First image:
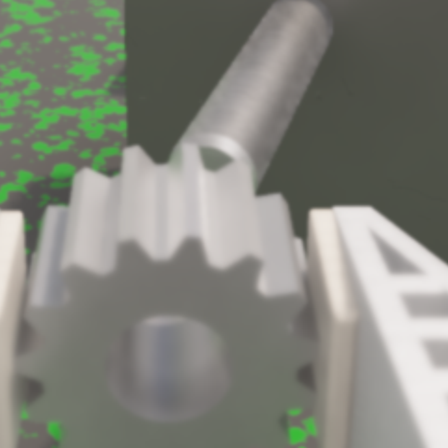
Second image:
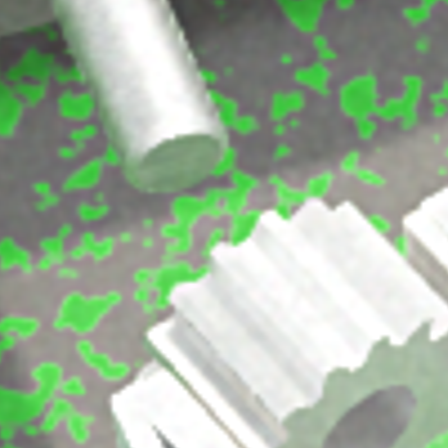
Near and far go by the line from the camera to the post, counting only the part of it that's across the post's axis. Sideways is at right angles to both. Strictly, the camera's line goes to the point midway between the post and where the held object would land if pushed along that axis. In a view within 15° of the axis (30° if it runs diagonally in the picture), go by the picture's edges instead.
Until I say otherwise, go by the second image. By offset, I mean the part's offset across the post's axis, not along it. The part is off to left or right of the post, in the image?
Right
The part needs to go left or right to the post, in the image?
Left
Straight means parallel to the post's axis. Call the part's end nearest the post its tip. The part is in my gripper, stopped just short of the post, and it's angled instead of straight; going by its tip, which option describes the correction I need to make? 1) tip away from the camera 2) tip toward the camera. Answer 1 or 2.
1
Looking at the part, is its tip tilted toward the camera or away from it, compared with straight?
toward
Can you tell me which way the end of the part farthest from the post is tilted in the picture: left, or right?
Right
